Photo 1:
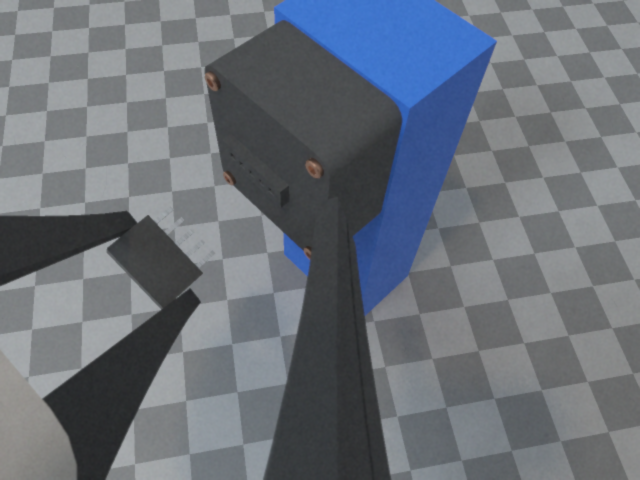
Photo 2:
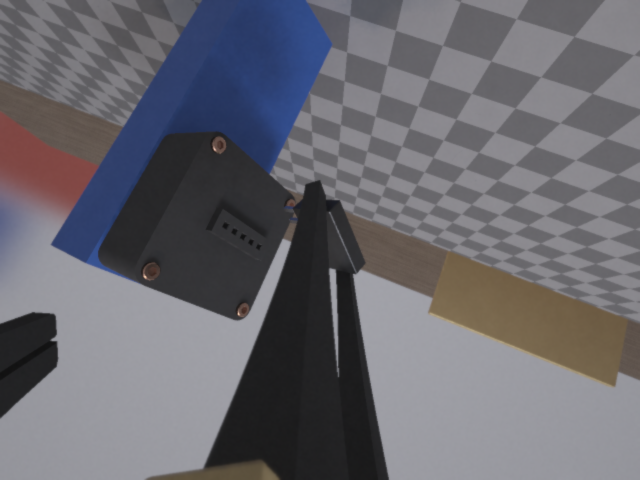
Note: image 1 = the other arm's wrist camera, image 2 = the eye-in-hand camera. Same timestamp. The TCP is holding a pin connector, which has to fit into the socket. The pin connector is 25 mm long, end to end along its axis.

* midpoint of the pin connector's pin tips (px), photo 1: (192, 230)
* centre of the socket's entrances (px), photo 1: (251, 173)
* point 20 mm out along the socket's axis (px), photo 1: (206, 206)
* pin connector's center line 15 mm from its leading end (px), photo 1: (159, 259)
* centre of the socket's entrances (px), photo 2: (243, 236)
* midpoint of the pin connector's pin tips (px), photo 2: (296, 231)
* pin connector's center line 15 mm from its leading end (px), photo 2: (326, 235)
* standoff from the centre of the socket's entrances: 27 mm
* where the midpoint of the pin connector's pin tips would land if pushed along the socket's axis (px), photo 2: (249, 221)
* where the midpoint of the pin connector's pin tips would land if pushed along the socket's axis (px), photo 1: (253, 185)
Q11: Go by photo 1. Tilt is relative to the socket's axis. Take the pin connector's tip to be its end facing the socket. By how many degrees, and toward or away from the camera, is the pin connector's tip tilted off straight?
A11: 3 degrees, away from the camera.
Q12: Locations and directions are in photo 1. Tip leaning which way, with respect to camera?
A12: Away from the camera.
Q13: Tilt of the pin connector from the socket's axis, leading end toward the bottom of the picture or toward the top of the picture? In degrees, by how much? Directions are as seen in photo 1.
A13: up, 4°
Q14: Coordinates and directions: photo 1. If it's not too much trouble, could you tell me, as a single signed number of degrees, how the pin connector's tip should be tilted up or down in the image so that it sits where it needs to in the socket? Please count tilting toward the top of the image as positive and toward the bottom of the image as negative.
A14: -4°
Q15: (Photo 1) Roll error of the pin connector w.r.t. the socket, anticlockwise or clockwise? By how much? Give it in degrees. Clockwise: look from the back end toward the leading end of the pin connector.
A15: clockwise, 25°
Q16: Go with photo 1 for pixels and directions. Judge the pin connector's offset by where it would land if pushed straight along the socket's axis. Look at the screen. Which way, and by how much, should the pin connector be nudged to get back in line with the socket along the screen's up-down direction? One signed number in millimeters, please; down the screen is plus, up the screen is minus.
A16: -4 mm
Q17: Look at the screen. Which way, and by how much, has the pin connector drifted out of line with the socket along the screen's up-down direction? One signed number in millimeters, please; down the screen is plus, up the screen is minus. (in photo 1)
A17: +4 mm
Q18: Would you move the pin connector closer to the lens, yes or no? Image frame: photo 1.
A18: Yes
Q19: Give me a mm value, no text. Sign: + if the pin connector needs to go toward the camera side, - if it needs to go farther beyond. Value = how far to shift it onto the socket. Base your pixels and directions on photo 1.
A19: 5
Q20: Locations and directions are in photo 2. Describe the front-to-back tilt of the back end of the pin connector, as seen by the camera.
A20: Leaning toward the camera
